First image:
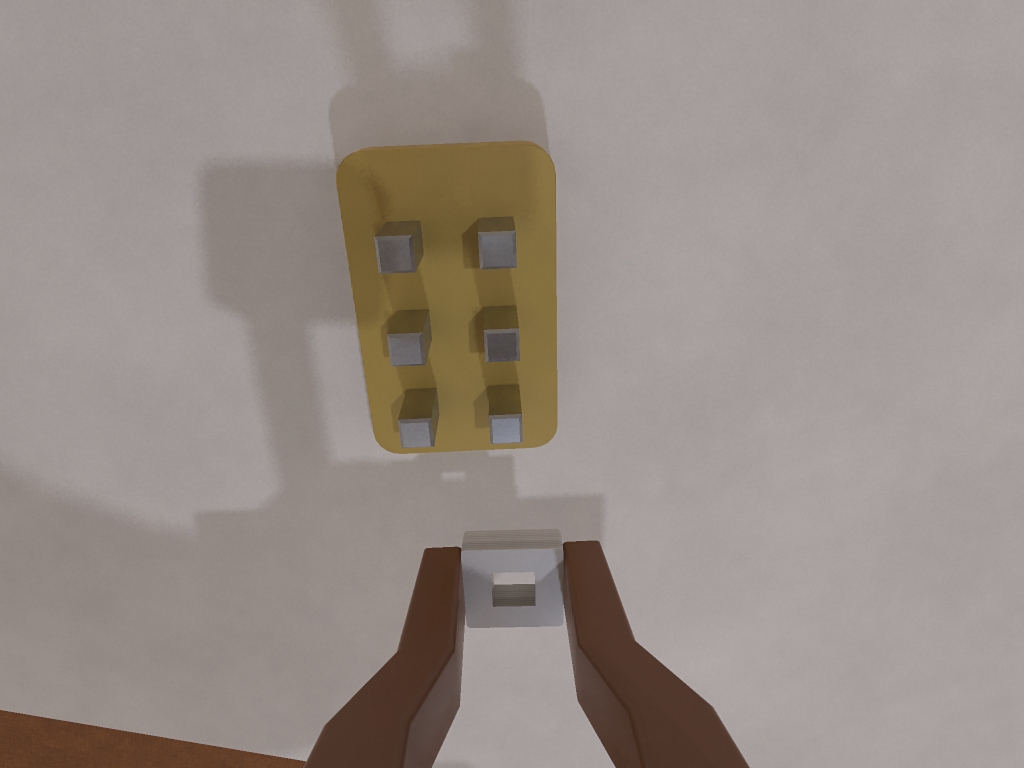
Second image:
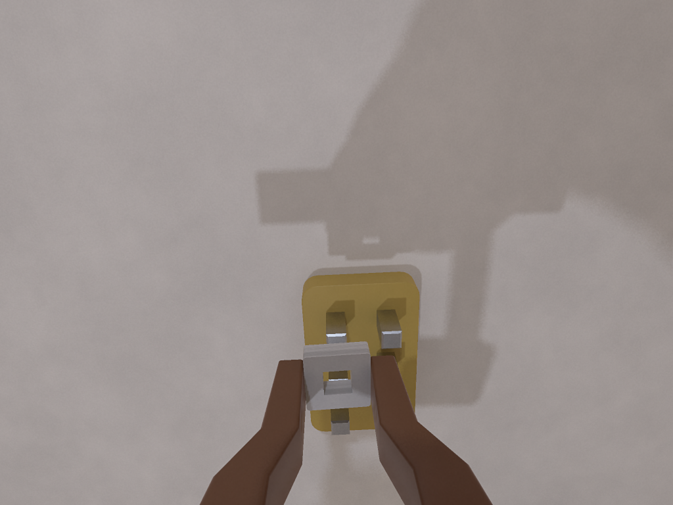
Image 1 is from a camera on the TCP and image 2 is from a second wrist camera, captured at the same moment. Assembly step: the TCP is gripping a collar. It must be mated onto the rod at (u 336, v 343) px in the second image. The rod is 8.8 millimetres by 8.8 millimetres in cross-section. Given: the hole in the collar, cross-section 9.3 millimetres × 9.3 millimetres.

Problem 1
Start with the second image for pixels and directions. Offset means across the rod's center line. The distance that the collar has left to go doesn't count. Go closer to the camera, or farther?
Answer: Farther.

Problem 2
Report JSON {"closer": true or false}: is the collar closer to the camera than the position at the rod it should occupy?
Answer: {"closer": true}
